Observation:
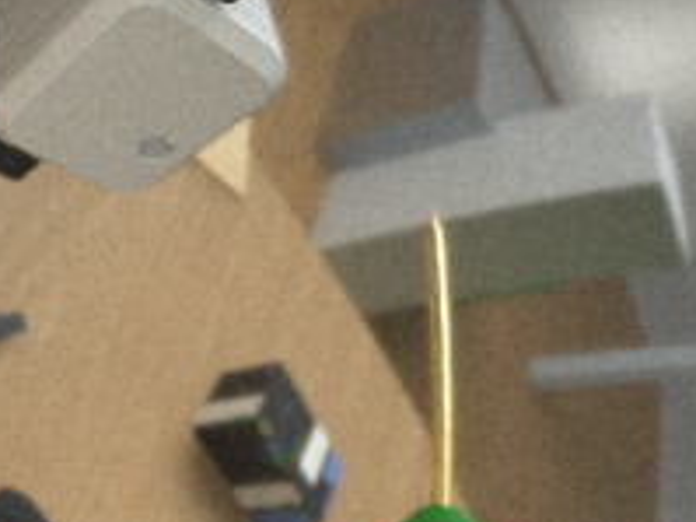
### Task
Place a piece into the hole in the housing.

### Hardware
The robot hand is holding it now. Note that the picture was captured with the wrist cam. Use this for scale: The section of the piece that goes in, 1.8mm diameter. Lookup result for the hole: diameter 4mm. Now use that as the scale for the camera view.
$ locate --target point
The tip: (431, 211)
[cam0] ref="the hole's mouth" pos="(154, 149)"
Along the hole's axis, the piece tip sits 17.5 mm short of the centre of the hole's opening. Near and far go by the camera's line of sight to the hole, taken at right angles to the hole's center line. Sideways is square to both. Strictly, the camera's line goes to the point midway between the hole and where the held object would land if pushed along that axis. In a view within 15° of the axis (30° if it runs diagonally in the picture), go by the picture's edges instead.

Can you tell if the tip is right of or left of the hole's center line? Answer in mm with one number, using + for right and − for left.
27.7
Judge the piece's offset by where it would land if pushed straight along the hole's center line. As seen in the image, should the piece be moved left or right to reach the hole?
Left
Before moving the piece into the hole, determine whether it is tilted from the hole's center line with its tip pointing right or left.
right
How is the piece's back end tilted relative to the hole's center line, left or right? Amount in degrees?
8.5° left
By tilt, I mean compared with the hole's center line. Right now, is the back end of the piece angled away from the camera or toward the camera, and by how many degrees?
Away from the camera, 6.7 degrees
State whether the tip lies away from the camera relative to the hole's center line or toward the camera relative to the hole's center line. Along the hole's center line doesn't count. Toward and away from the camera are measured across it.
toward
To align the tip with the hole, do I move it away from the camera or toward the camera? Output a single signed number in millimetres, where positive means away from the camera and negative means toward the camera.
3.6
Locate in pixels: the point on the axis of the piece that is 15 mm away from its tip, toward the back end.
(440, 348)
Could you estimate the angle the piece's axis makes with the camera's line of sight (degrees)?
56.7
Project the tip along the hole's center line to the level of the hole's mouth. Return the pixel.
(393, 93)
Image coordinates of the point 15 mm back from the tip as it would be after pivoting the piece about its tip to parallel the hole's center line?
(464, 339)
